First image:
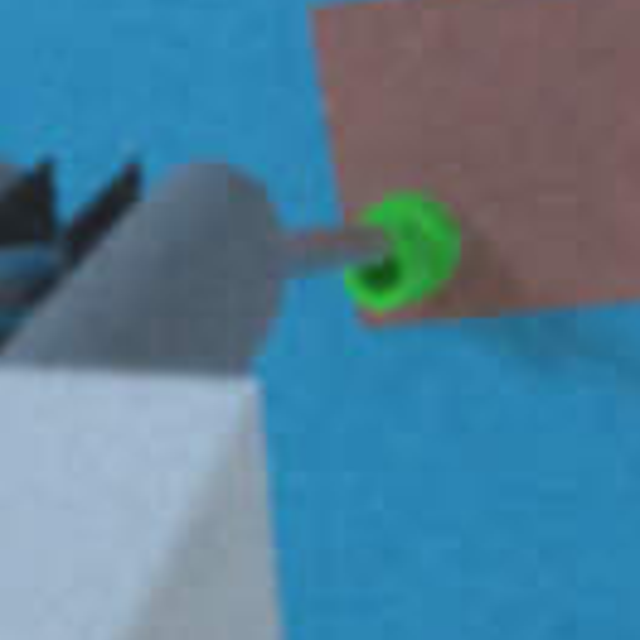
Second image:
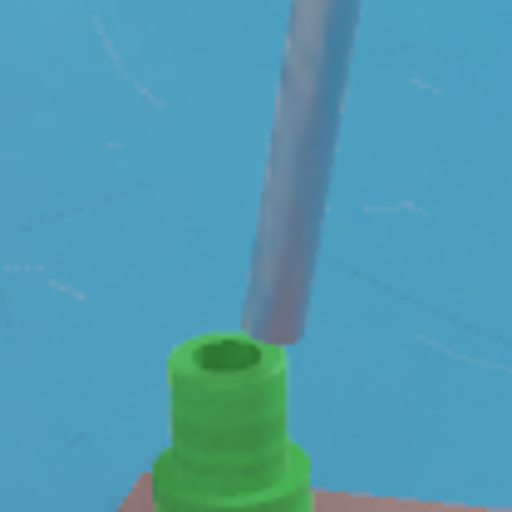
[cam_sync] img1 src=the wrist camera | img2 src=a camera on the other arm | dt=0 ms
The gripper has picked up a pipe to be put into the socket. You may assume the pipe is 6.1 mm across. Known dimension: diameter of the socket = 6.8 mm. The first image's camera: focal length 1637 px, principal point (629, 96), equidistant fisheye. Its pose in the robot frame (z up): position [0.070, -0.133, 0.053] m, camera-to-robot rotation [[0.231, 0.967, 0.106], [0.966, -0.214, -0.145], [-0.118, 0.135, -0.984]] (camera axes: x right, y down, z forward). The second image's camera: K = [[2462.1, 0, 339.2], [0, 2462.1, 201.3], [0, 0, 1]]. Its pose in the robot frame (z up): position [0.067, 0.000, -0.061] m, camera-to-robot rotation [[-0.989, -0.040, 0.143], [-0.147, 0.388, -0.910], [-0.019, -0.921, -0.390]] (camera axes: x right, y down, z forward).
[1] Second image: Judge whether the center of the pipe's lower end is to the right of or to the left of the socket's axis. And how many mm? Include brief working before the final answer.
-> Tip at (273, 328), socket at (227, 356)
Gap along the axis ≈ 3.8 mm
Pushed straight in, it lands at (274, 365)
Its miss has a component of 47.1 px to the right
Scale that way ≈ 10.53 px/mm
Offset = 47.1 / 10.53 = 4.5 mm
Final answer: right, 4.5 mm
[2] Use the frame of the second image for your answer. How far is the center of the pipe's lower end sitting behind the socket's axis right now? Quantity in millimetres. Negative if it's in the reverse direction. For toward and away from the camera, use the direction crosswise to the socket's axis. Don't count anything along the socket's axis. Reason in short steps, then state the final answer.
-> The second image: tip at (273, 328), socket at (227, 356)
The first image: tip at (371, 243), socket at (377, 272)
Let g be the gap along the axis, d the offset away from the second image's camera, and s the offset to the right in the second image
s ≈ 4.5 mm
In the second image it looks 2.4 mm out along the axis: 0.9 g + 0.44 d = 2.4
In the first image it looks -2.0 mm out along the axis: 0.36 g + 0.89 d - 0.28 s = -2.0
Solving: g = 3.8 mm, d = -2.4 mm
Final answer: -2.4
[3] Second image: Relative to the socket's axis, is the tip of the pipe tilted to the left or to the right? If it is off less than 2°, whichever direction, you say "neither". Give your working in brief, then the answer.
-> Tip at (273, 328)
30 mm back along its center line: (320, 40)
If it were straight, that would be at (263, 26)
The difference has a component of 56.0 px to the right
At about 11.26 px/mm, that's 56.0 / 11.26 = 5.0 mm
Its rear end leans asin(5.0 / 30) = 10° that way, so its tip points to the left
Final answer: left
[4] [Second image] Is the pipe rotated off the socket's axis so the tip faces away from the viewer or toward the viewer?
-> away
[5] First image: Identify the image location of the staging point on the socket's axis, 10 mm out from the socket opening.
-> (358, 289)
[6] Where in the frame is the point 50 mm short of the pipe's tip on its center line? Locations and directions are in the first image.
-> (256, 258)
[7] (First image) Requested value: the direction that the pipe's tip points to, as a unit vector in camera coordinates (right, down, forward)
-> [0.10, 0.06, 0.99]
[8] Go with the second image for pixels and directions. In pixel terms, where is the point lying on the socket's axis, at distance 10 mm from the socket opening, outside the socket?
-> (223, 260)
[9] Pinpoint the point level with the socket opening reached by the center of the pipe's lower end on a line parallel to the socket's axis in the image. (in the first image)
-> (378, 238)
